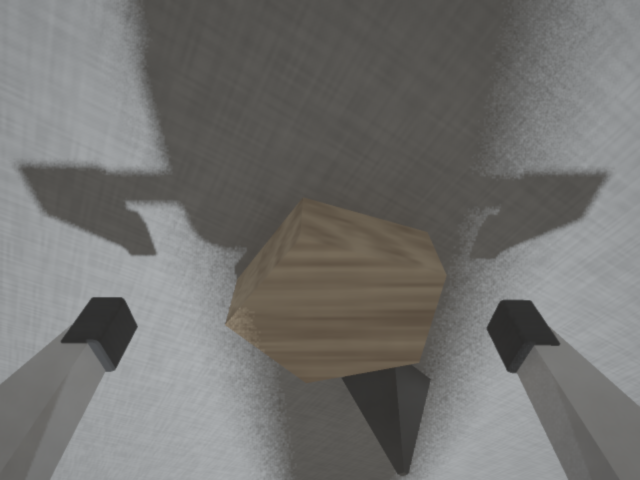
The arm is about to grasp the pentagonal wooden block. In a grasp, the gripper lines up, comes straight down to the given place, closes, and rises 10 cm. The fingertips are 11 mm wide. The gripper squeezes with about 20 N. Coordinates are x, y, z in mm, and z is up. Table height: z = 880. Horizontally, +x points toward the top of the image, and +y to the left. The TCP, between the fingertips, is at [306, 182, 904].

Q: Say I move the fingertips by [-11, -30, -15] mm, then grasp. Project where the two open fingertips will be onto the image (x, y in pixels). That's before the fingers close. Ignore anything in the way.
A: [248, 300] and [549, 302]

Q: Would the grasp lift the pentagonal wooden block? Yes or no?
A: No

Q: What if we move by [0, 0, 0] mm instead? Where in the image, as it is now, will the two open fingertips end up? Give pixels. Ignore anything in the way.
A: [132, 311] and [492, 313]

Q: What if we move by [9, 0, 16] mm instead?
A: [89, 339] and [530, 341]

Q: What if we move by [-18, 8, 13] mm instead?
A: [105, 387] and [463, 388]
